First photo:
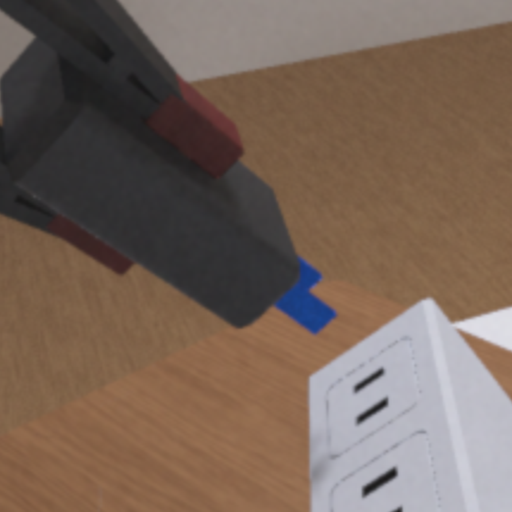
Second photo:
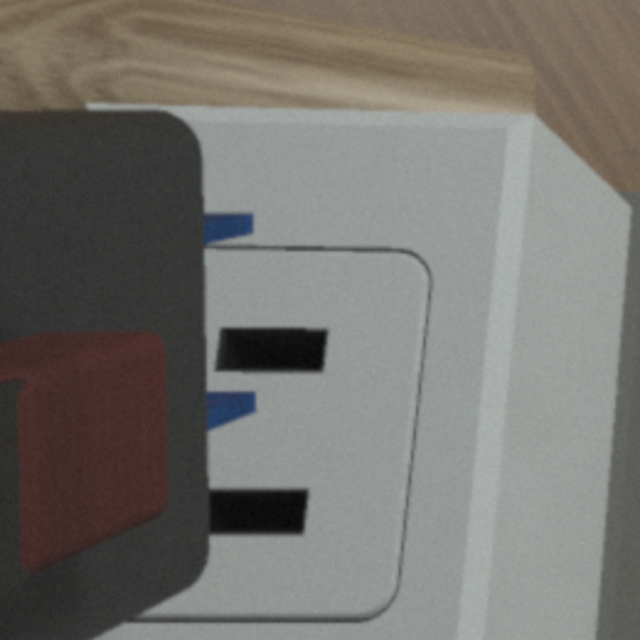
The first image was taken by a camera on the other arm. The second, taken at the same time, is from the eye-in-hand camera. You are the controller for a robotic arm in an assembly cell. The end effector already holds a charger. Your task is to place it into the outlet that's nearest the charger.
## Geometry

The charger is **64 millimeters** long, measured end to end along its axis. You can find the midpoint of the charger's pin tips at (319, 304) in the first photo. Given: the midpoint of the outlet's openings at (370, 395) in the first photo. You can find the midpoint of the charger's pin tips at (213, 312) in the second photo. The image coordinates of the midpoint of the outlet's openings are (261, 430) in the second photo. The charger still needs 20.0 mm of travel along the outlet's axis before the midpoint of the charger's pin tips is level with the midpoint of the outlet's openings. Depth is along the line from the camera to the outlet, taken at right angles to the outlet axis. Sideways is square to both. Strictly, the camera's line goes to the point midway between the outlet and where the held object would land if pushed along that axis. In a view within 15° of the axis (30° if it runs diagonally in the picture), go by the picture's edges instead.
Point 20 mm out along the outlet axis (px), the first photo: (308, 327)
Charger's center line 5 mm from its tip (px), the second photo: (175, 323)
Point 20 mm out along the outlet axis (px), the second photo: (158, 408)
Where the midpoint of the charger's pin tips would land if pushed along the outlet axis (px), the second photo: (309, 344)
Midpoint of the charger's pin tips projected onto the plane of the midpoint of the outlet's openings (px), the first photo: (378, 372)
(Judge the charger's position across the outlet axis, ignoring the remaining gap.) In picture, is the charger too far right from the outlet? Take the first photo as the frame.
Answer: Yes
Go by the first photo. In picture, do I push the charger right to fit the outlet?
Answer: No
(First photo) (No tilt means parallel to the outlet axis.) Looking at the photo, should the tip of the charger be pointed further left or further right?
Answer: It should be pointed further left.
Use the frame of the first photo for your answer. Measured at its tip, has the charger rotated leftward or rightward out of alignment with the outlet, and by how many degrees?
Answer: Rightward, 11°
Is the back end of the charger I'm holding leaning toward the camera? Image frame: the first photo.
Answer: Yes.
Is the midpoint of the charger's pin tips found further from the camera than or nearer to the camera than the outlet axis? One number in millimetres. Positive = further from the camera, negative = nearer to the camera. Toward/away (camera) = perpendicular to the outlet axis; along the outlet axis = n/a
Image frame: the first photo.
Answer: 5.7
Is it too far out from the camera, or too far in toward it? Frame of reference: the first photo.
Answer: Too far out from the camera, 5.7 mm.
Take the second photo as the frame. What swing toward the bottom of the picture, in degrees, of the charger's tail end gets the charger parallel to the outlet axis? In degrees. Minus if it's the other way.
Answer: -17
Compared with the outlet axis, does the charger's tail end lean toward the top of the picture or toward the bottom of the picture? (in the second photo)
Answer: Down
